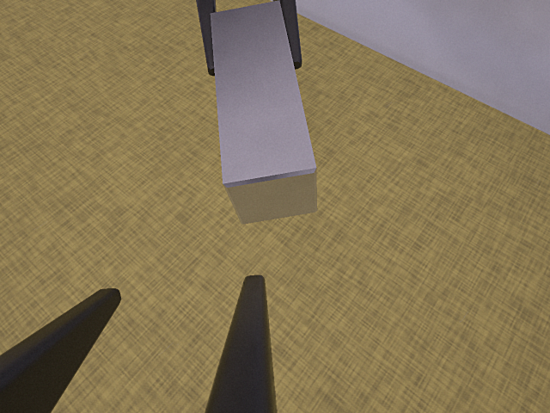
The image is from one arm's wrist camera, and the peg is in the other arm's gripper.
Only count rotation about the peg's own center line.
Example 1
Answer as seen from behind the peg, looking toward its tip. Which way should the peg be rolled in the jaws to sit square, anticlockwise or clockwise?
Anticlockwise
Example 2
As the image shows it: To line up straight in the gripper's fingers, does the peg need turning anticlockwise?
No
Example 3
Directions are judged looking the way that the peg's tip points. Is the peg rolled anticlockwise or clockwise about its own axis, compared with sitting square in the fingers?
Clockwise
